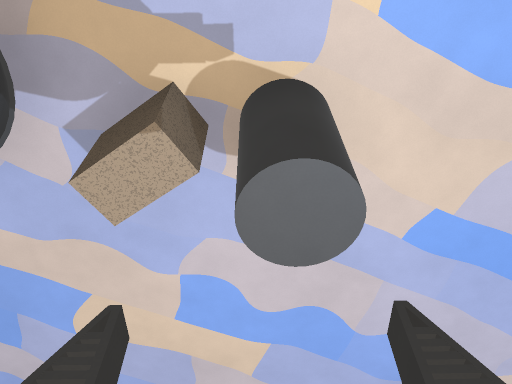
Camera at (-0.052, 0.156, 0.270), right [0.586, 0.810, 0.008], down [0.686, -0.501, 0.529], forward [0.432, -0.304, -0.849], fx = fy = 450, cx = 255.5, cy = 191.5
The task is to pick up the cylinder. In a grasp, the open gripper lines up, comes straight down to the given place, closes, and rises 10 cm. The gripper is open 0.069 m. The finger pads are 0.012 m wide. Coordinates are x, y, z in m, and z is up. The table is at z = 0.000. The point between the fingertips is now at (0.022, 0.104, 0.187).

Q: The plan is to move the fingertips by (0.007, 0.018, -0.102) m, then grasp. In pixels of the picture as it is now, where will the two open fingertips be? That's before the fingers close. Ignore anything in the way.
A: (220, 138) and (374, 135)

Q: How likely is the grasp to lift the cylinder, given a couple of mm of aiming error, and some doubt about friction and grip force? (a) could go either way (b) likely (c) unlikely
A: c
